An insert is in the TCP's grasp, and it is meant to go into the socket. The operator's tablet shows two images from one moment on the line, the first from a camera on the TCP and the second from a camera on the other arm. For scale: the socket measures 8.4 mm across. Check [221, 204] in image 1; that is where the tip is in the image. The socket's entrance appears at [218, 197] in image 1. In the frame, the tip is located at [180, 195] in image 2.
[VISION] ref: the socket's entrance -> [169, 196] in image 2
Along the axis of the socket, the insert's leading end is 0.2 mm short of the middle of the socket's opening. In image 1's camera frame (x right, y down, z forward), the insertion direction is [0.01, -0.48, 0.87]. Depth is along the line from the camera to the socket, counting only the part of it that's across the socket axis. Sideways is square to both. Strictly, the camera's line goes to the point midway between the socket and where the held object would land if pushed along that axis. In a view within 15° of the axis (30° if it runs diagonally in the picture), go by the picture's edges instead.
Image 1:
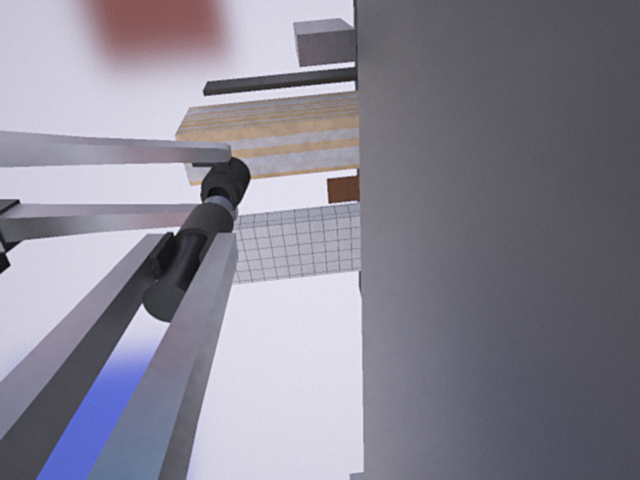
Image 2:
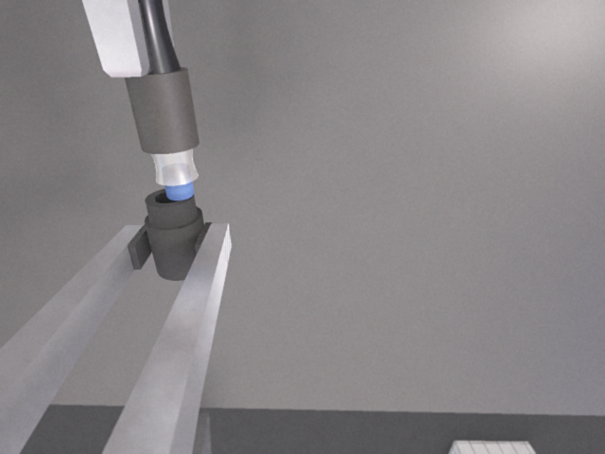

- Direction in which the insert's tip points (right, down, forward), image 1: [0.01, -0.48, 0.88]
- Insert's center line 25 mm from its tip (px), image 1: [204, 236]
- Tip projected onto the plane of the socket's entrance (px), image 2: [180, 195]
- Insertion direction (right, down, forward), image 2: [0.02, 0.87, 0.49]
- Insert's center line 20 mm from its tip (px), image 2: [167, 126]
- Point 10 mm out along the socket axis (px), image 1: [212, 208]
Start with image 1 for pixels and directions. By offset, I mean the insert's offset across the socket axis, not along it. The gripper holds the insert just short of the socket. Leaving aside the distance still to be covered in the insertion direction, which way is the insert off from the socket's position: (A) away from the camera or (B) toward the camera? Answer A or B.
A
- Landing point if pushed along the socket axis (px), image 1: [221, 204]
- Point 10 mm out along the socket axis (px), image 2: [162, 164]
